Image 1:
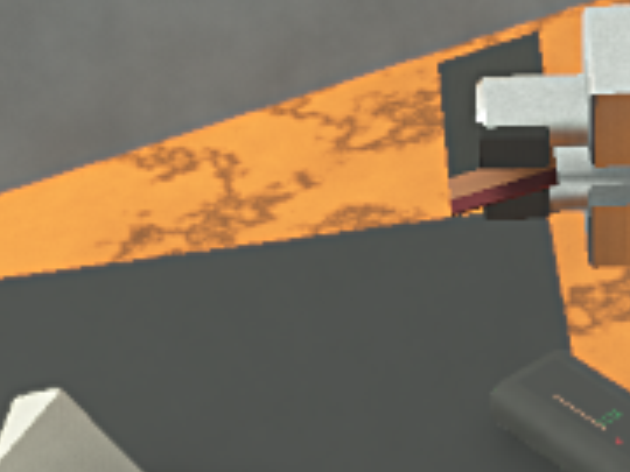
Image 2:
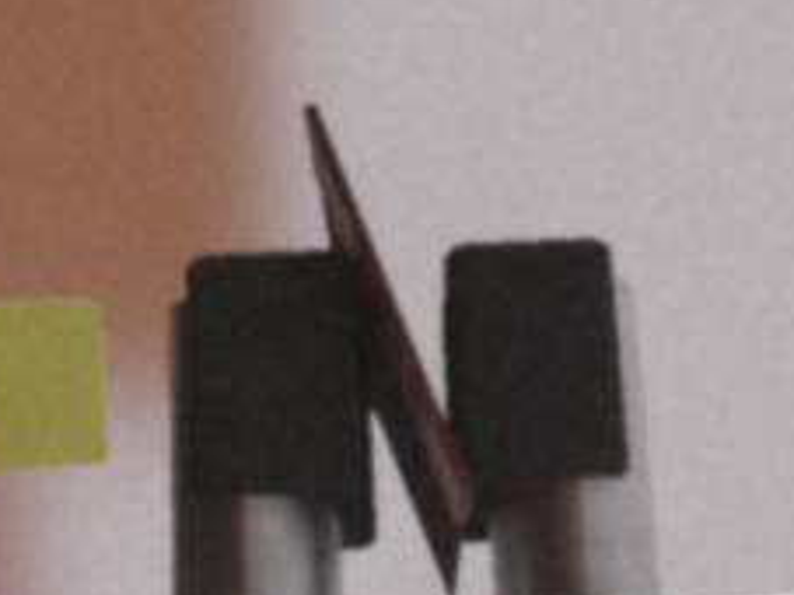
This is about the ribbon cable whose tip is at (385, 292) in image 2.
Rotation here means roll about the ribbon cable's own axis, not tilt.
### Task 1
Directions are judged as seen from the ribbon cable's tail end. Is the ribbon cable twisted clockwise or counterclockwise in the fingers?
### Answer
Clockwise
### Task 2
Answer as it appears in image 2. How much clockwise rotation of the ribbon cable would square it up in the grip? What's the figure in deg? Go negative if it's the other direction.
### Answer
18
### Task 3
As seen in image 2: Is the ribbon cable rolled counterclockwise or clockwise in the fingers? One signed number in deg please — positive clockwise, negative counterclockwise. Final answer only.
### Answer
-18
